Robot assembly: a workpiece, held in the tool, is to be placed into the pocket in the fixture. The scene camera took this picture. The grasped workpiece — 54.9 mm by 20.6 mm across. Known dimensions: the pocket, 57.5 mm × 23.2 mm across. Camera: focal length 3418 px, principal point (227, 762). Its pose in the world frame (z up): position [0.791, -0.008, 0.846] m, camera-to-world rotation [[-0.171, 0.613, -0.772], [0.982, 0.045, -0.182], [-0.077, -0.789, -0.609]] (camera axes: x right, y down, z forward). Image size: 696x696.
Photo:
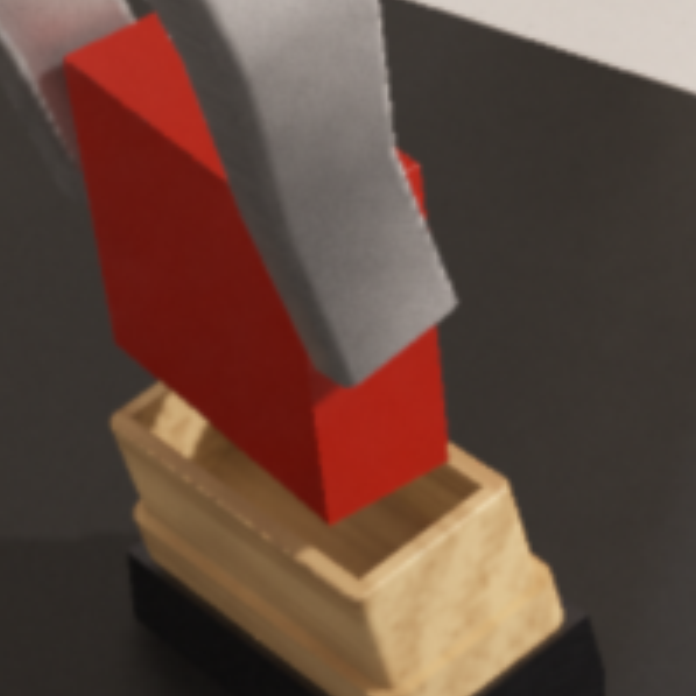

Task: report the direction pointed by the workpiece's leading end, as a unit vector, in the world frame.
[-0.13, 0.03, -0.99]
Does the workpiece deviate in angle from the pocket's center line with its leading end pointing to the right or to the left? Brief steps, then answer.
Leading end at (277, 400)
20 mm back along its center line: (261, 289)
If it were straight, that would be at (238, 294)
The difference has a component of 22.9 px to the right
At about 7.2 px/mm, that's 22.9 / 7.2 = 3.2 mm
Its rear end leans asin(3.2 / 20) = 9° that way, so its leading end points to the left
So: left
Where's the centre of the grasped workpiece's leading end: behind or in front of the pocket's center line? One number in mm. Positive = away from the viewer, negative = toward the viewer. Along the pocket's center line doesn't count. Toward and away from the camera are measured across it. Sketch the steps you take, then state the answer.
Leading end at (277, 400), pocket at (301, 450)
Gap along the axis ≈ 10.5 mm
Pushed straight in, it lands at (296, 454)
Its miss has a component of 1.6 px toward the viewer
Scale that way ≈ 4.39 px/mm
Offset = 1.6 / 4.39 = 0.4 mm
So: -0.4
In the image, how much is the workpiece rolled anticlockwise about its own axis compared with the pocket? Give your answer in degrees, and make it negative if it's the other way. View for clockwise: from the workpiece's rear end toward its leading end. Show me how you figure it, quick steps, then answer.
Across its leading end, its midline runs from (218, 432) to (335, 370)
Matched to the pocket, that would run from (219, 433) to (334, 368)
So it's rolled about 2° clockwise
So: -2
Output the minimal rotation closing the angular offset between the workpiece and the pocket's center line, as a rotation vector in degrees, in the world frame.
[9, 3, -1]
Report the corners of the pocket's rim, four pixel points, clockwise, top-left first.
(130, 416), (248, 331), (484, 486), (359, 581)
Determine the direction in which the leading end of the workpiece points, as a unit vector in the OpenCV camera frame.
[0.12, 0.70, 0.70]
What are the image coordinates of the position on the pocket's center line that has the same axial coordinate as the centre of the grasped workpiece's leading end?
(282, 397)
